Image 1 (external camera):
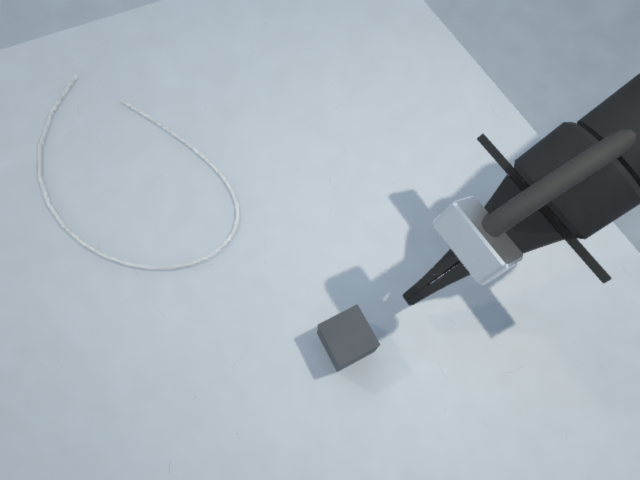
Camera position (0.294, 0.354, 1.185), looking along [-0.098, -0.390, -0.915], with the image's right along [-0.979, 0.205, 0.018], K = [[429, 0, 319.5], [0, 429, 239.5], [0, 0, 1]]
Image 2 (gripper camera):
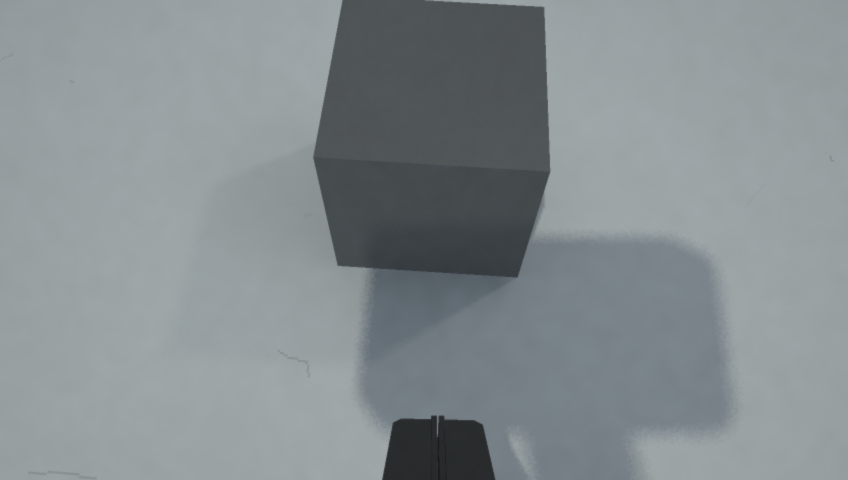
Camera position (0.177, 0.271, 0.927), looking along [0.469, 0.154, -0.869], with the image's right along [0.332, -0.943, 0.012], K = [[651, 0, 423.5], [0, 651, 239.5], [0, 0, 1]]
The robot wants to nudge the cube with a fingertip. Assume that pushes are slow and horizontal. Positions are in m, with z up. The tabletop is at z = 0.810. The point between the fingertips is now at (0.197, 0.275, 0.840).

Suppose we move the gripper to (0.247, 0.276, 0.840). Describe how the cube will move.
It slides, and turns counterclockwise by about 20° (seen from above).

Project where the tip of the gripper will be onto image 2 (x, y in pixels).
(523, 146)

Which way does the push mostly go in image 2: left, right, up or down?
up

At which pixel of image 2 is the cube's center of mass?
(434, 143)
